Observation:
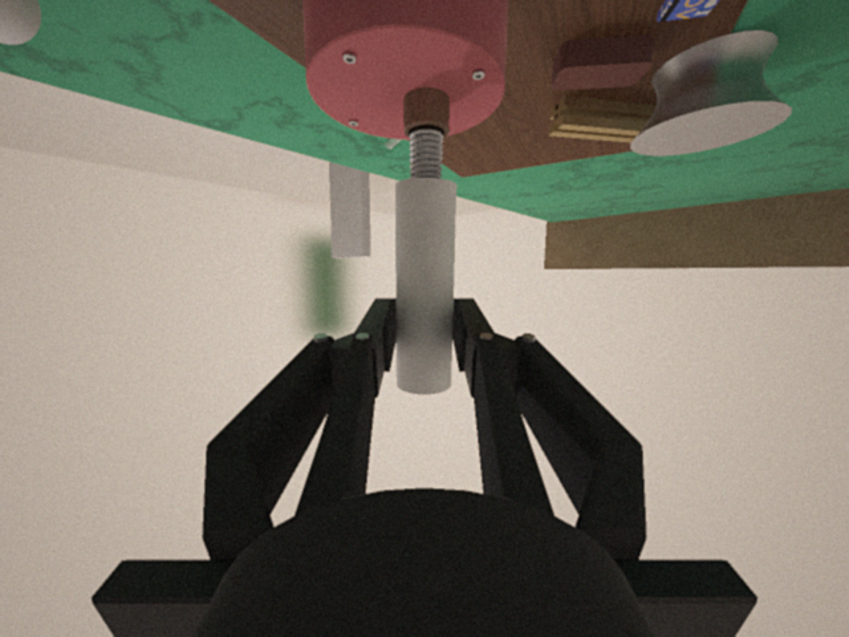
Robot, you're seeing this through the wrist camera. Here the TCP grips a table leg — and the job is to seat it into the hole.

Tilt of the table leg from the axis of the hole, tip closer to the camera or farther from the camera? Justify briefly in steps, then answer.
If it were straight, the table leg would be seen about 68° from end-on
It's seen about 70° from end-on
Its rear end leans 70 - 68 = 2° farther from the camera, so its tip points closer to the camera
Answer: Closer

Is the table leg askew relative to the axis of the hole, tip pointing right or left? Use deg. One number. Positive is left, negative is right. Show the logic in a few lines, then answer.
Tip at [426, 135]
50 mm back along its center line: [425, 245]
If it were straight, that would be at [425, 245]
The difference has a component of 0.6 px left
At about 2.03 px/mm, that's 0.6 / 2.03 = 0.3 mm
Its rear end leans asin(0.3 / 50) = 0° that way
Answer: 0
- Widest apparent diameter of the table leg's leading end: 31 px
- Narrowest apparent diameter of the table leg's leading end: 12 px
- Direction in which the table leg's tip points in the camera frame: [0.01, -0.98, -0.17]
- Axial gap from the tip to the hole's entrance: 0.4 mm
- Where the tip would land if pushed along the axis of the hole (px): [426, 134]
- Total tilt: 2 degrees
